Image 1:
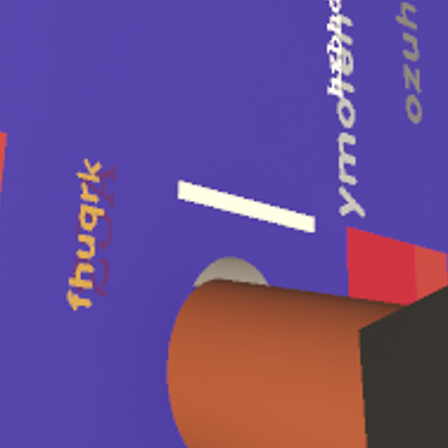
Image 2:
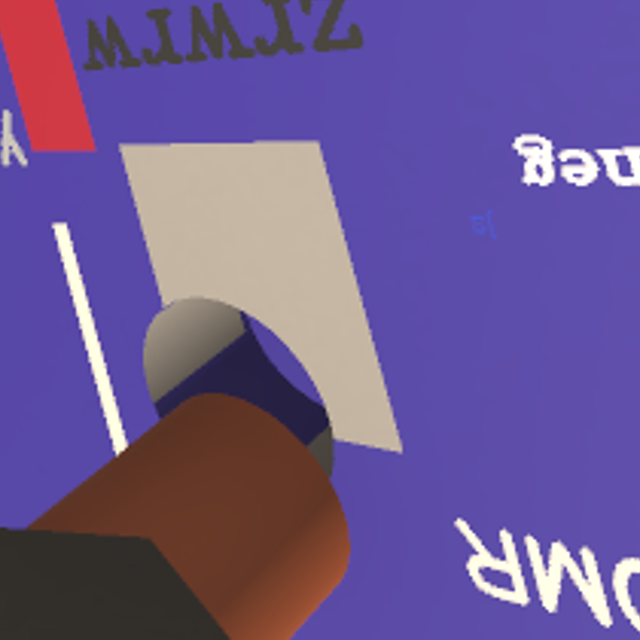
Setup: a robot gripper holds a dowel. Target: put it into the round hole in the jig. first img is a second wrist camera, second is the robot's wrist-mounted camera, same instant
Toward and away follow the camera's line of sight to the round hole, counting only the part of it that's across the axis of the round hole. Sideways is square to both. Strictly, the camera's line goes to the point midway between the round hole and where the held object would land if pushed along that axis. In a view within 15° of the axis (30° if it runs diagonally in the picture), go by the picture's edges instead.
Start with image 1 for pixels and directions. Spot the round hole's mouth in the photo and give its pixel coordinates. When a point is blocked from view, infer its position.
(235, 350)
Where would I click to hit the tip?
(222, 371)
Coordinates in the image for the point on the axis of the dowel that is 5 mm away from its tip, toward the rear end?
(291, 386)
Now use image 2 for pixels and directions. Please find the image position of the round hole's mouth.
(232, 403)
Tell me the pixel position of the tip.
(251, 494)
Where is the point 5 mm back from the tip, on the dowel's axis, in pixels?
(198, 544)
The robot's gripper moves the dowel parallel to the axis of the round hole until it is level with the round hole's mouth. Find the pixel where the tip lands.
(270, 477)
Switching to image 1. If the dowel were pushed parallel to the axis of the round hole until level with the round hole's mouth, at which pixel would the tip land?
(198, 365)
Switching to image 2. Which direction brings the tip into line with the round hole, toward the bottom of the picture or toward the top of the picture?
Up
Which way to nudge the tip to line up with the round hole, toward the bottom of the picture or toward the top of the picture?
Up
